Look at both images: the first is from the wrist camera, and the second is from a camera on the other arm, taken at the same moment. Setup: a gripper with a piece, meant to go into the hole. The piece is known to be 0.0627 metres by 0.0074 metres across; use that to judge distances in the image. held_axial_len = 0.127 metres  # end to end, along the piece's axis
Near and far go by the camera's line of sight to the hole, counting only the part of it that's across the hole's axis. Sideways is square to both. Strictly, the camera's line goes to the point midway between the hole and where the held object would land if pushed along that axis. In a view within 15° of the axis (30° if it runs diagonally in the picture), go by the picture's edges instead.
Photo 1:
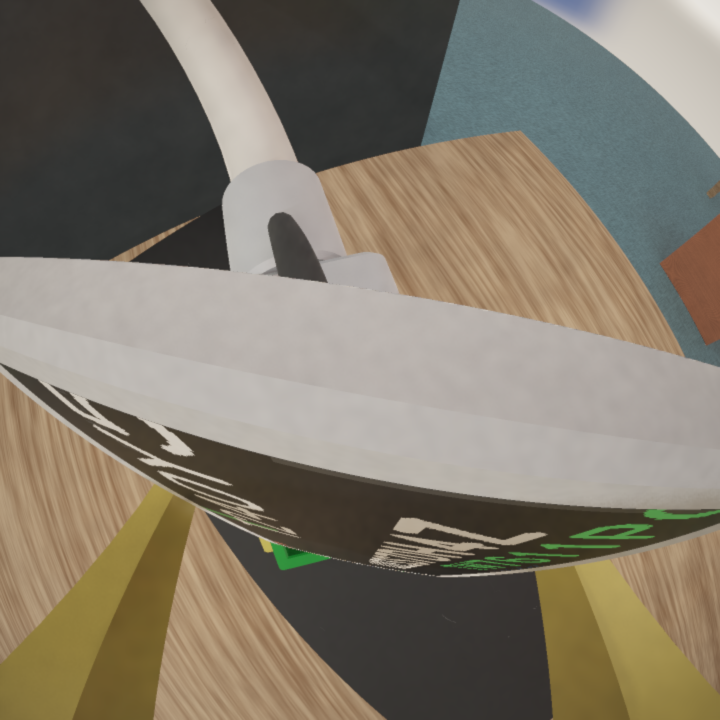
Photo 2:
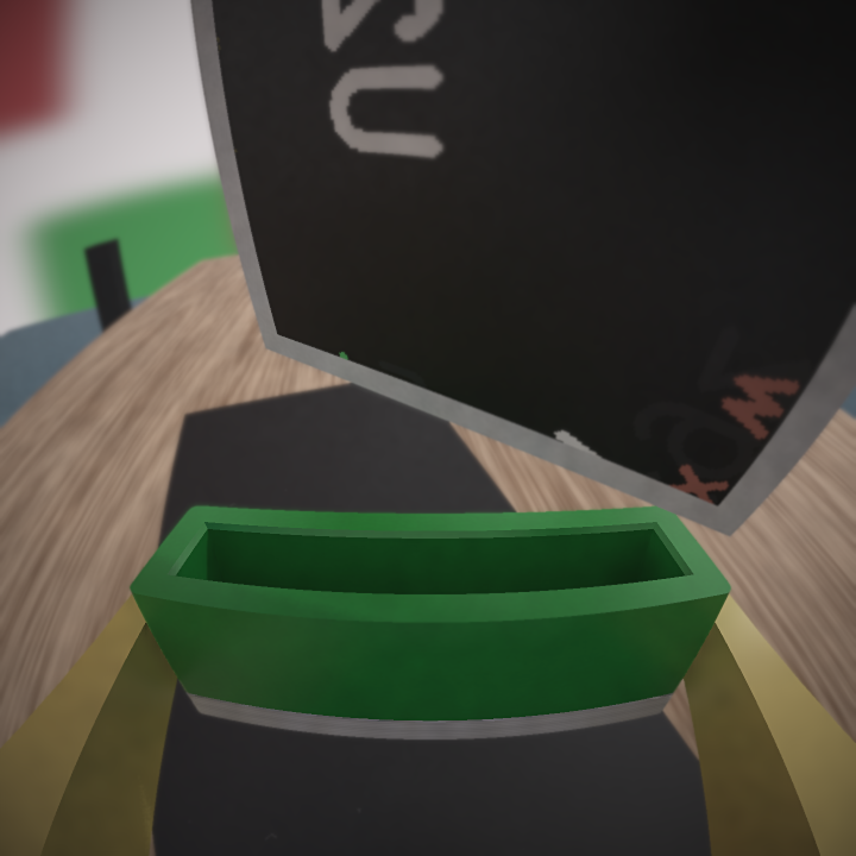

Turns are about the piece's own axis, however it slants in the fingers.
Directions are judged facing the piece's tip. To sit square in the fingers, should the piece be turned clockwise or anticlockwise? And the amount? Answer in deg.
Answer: Clockwise, 10°
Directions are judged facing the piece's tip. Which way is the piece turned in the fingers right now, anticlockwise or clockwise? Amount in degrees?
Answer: Anticlockwise, 10°
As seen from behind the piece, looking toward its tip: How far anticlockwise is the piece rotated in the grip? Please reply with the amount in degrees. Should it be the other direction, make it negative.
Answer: -10
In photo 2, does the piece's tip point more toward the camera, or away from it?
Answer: Away
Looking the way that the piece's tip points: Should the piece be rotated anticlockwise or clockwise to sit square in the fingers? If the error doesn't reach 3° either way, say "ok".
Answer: Anticlockwise
